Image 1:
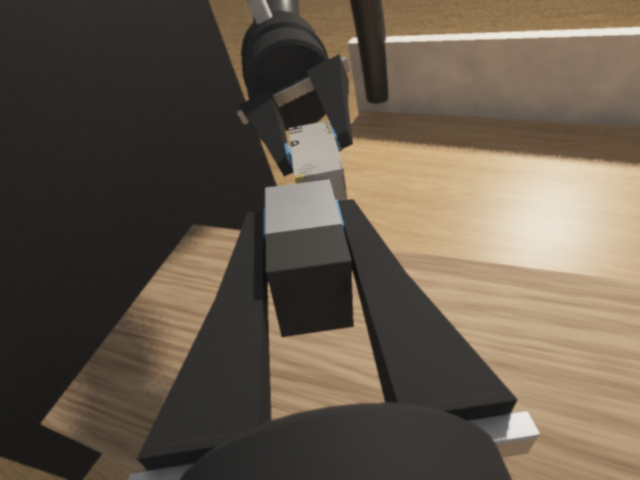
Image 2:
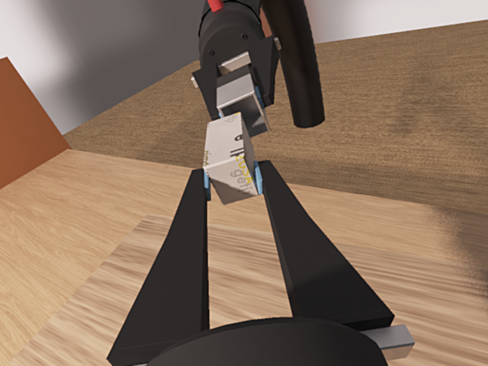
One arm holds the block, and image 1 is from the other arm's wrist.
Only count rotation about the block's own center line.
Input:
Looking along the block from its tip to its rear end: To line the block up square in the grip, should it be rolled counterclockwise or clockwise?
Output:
Counterclockwise
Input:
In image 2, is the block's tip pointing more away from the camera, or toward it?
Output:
Away
